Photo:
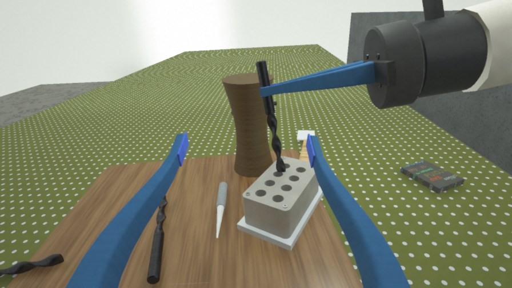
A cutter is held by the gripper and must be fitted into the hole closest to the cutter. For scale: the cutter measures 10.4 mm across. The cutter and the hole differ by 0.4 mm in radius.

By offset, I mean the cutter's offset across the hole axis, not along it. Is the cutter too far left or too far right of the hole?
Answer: right
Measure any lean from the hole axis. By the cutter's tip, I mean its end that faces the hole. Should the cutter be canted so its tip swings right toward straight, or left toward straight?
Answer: Left
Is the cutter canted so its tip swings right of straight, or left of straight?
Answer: Right
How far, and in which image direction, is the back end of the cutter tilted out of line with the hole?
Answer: 9° to the left
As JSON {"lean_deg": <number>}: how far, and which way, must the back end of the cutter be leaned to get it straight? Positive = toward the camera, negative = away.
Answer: {"lean_deg": 9}
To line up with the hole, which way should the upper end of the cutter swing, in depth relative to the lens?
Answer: Toward the lens
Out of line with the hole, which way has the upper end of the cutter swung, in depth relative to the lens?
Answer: Away from the lens
